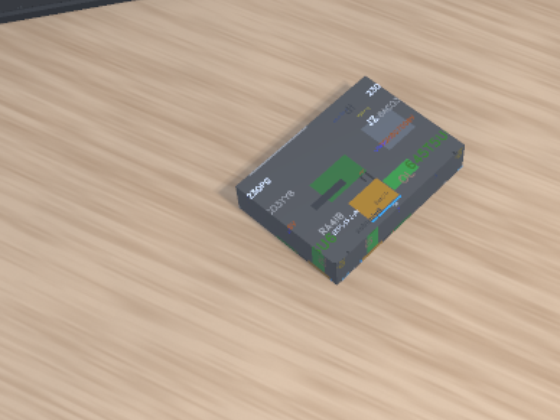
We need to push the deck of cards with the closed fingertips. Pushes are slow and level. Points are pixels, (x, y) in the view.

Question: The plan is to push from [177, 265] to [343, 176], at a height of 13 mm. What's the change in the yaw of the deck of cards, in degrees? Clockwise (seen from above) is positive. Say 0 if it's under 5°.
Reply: 0
